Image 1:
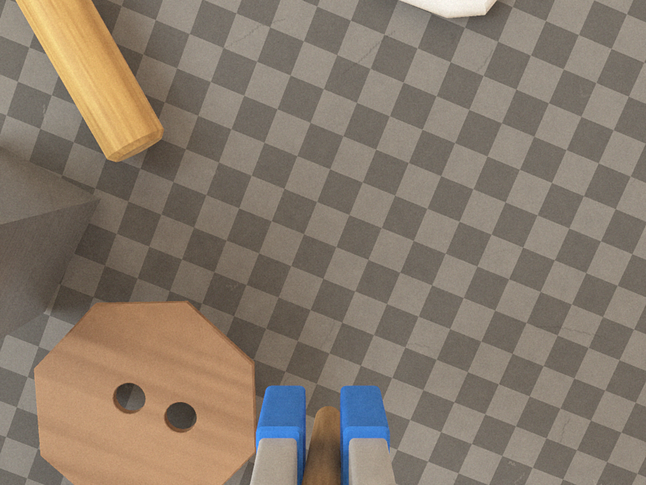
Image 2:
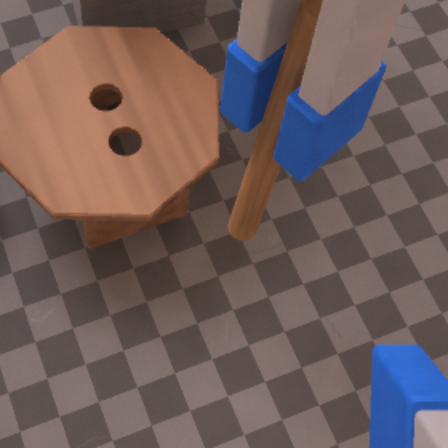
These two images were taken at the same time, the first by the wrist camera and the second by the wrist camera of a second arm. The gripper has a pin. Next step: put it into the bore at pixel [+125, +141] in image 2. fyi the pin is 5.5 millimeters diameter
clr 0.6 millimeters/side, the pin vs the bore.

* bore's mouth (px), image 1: (180, 417)
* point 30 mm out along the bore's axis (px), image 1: (146, 484)
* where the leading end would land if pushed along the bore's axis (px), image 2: (240, 239)
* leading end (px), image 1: (328, 419)
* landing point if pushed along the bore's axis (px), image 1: (328, 410)
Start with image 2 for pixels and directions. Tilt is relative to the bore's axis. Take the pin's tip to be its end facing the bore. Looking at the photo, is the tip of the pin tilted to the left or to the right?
To the left.
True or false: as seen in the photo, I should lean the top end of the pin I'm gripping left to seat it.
True
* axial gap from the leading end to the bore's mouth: 5 mm
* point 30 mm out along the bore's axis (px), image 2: (121, 53)
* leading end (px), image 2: (242, 228)
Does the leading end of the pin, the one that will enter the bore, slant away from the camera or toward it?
toward
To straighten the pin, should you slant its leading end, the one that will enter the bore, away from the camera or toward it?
away
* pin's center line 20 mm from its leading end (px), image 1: (325, 442)
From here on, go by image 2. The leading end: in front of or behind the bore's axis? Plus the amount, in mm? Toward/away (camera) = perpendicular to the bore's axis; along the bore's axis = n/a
20 mm in front
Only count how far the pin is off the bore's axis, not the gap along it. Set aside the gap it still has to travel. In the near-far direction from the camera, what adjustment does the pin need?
Move it farther from the camera.
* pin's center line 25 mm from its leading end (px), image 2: (271, 145)
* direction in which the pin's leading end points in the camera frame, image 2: [-0.13, 0.60, 0.79]
